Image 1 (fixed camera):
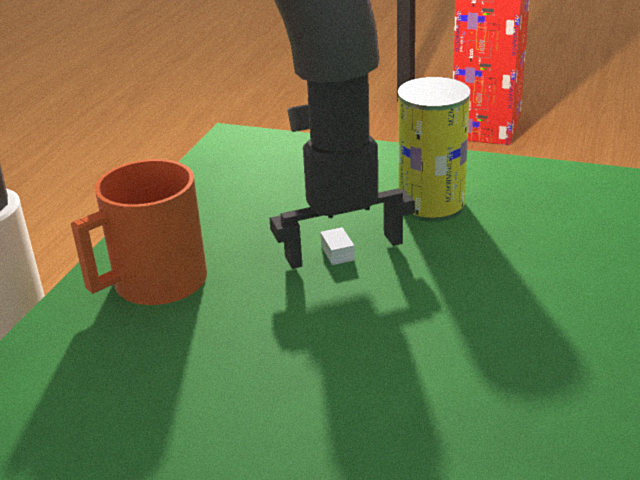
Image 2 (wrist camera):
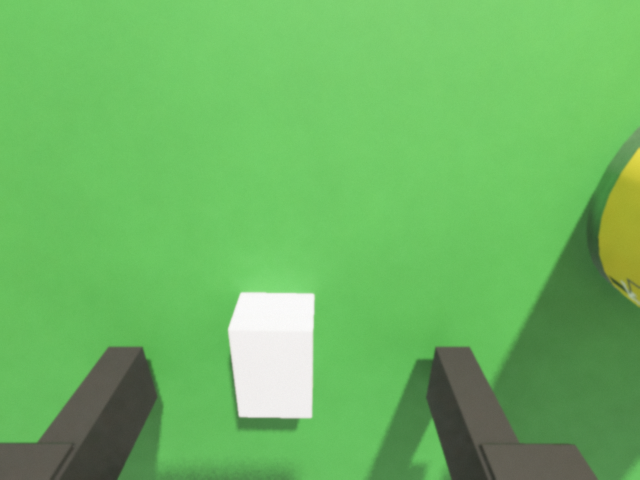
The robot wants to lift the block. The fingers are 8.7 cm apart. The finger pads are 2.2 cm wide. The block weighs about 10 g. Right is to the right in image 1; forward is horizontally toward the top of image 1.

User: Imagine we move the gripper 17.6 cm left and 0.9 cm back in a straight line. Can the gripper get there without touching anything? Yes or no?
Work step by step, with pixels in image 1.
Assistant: Path of the gripper's tip: (344, 250) to (151, 263)
Height above the table: 0.7 cm to 0.7 cm
After 3.9 cm, a finger hits the block at (342, 229).
Answer: No
